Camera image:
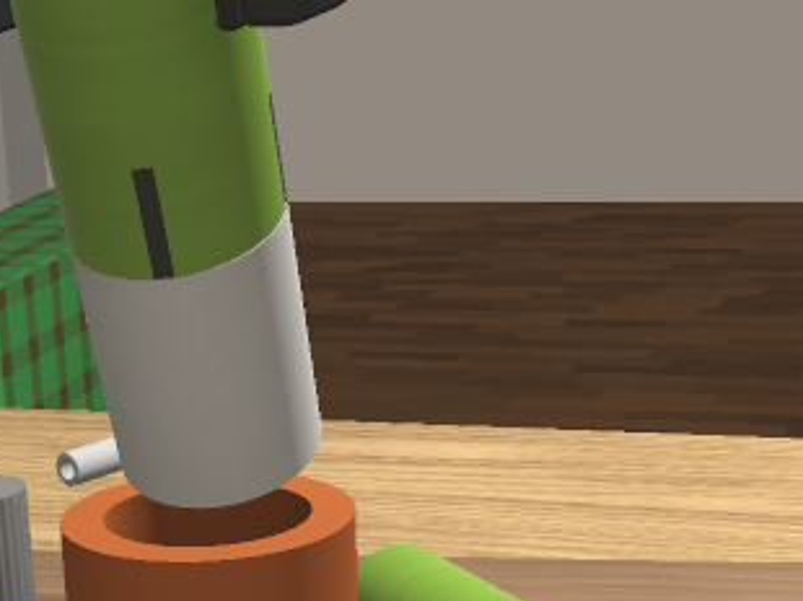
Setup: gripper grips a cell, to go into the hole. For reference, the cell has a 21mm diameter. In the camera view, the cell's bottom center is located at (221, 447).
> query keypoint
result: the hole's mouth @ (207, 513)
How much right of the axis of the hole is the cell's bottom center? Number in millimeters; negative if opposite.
+1.8

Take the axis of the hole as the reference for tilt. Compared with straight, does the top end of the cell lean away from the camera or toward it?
toward

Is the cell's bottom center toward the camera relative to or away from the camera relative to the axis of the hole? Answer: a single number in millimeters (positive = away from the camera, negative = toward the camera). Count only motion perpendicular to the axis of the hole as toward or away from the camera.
-2.9

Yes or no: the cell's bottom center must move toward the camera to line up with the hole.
no

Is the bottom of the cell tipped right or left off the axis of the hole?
right

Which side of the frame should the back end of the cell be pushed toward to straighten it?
Right

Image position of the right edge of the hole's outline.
(312, 507)

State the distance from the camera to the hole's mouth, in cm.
22.4 cm

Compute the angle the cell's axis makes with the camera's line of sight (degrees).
54.8

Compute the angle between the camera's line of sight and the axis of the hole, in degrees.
72.7

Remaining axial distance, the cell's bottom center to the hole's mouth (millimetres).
7.8 mm

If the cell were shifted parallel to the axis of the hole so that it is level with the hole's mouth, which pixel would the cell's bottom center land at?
(224, 520)
